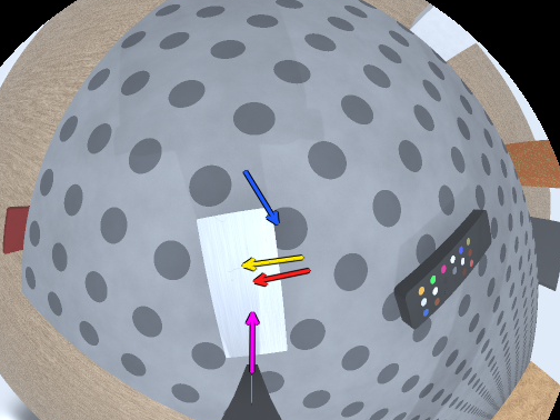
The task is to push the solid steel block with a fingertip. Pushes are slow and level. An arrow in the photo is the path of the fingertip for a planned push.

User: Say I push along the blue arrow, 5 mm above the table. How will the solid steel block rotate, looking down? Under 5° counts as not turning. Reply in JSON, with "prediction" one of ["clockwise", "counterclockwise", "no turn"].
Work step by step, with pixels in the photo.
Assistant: The push goes from (245, 172) to (276, 222).
In the photo, it goes mostly down.
The center of mass is at (246, 286).
The push's line passes right of the center of mass.
Pushing down, right of the center of mass, turns it clockwise.
Answer: {"prediction": "clockwise"}
